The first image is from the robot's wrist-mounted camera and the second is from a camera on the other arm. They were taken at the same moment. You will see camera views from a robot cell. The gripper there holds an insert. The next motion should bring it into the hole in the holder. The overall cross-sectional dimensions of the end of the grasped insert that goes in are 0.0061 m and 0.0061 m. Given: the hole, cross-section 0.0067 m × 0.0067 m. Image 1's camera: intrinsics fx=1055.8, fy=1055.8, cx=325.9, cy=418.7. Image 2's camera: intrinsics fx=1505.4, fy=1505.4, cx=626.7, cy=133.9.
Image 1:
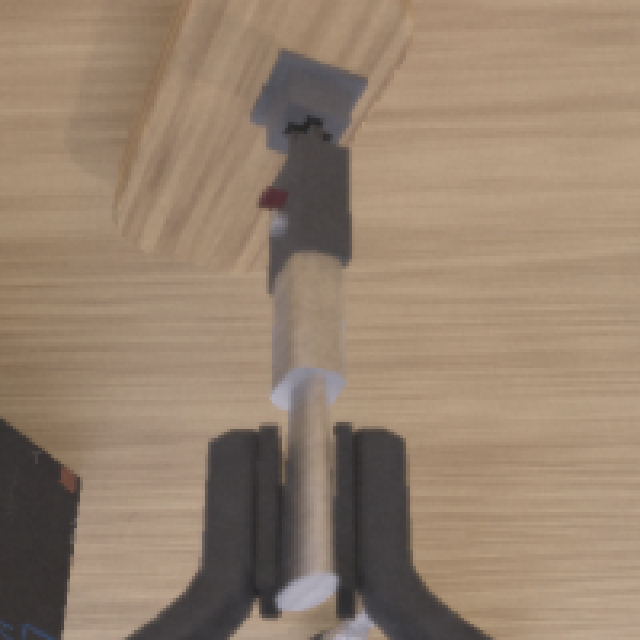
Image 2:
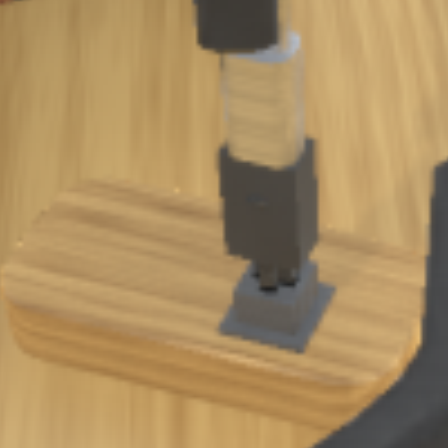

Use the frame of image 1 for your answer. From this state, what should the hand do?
It's lined up and straight, so slide it straight in.
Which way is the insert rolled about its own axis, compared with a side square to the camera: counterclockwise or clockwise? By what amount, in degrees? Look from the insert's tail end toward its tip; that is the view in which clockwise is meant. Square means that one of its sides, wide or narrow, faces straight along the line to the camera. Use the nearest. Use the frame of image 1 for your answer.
Clockwise, 23 degrees
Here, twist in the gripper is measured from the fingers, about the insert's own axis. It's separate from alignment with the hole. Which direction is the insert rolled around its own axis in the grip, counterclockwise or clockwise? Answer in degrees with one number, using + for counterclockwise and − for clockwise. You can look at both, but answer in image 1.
-25
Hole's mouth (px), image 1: (307, 134)
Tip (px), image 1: (309, 140)
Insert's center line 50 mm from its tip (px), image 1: (307, 433)
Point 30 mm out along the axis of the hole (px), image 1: (307, 297)
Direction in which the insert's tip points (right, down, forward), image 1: [0.00, -0.85, 0.52]
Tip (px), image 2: (275, 273)
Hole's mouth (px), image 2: (275, 276)
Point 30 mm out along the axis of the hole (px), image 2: (265, 127)
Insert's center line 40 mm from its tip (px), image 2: (261, 65)
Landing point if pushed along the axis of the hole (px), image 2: (275, 278)
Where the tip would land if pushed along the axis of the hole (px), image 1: (309, 135)
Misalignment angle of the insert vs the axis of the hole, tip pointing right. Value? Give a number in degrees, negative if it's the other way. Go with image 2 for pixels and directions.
0
